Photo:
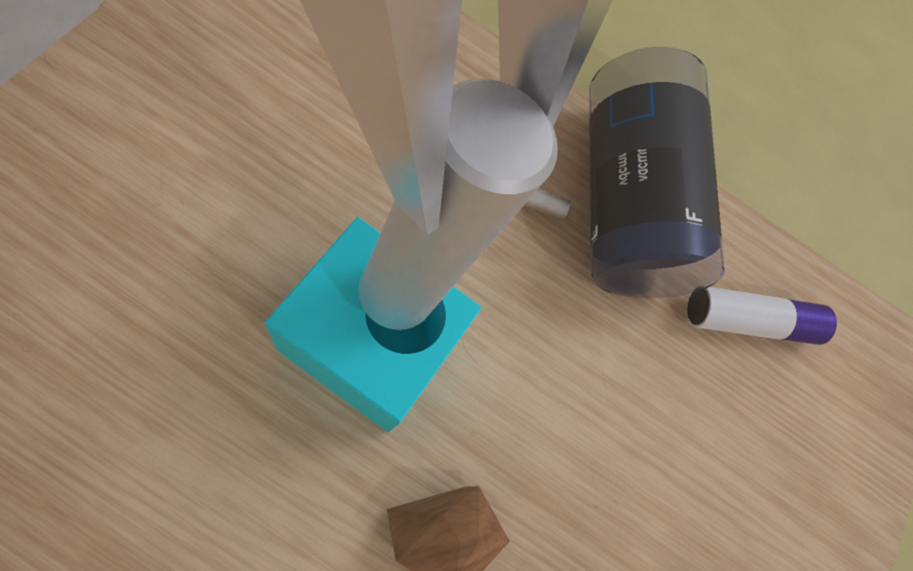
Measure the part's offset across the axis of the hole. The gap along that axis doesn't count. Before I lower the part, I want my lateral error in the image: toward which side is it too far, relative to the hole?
The left.
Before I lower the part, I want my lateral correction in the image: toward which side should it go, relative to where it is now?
The right.
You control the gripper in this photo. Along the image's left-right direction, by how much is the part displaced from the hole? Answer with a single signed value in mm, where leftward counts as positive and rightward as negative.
+6.1 mm
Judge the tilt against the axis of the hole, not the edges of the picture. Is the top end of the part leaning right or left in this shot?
Right.
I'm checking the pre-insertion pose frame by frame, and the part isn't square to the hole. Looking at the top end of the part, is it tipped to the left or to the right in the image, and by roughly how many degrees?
To the right, about 4.8°
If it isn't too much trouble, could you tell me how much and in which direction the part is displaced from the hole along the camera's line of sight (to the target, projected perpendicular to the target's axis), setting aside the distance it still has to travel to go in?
3.3 mm away from the camera
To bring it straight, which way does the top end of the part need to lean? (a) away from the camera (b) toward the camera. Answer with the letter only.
b
